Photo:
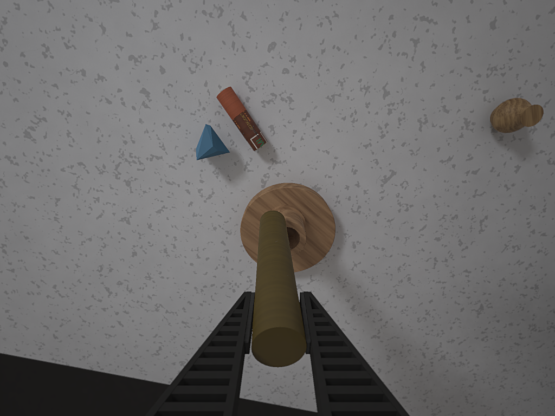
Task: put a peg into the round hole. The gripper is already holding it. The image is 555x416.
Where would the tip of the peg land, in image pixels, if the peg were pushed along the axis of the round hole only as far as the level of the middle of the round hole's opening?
(272, 219)
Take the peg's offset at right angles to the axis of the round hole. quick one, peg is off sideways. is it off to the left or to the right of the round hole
to the left
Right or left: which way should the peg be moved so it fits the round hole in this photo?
right
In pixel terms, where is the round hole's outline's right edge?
(299, 239)
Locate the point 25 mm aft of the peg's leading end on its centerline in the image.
(273, 238)
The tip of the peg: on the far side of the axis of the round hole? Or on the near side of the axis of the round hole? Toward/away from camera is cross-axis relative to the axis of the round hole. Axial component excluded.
Near side
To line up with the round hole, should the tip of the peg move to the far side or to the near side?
Far side
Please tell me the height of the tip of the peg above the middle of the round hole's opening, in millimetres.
4.6 mm
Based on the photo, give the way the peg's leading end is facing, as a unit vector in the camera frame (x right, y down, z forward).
[-0.04, -0.36, 0.93]
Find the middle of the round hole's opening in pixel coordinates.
(286, 239)
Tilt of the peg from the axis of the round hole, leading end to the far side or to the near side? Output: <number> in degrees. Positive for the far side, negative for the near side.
-1
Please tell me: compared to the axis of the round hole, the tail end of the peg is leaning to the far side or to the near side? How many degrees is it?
Far side, 1°
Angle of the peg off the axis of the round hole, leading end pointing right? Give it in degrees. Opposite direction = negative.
-2
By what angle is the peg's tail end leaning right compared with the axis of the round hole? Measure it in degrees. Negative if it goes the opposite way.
2
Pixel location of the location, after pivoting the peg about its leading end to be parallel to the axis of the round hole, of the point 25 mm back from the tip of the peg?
(271, 237)
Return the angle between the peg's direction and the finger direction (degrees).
2°
